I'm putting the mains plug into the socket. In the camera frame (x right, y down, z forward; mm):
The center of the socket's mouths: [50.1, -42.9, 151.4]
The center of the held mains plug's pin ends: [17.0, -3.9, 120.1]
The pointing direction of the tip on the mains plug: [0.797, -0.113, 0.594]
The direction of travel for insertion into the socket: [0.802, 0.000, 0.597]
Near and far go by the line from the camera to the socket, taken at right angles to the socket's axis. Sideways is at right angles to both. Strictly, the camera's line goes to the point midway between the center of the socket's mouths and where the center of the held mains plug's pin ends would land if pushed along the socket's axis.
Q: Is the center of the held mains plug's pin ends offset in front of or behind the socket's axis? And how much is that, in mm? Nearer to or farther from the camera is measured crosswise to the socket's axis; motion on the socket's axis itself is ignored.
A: in front, 15.1 mm
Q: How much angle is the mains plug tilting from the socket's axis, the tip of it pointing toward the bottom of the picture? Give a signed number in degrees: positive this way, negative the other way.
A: -6
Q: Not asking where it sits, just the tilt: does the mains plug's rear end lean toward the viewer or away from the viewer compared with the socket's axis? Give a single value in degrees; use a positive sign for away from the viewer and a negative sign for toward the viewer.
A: -2
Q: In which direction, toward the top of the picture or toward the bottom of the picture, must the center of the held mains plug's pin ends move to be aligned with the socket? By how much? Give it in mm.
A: up, 36.4 mm
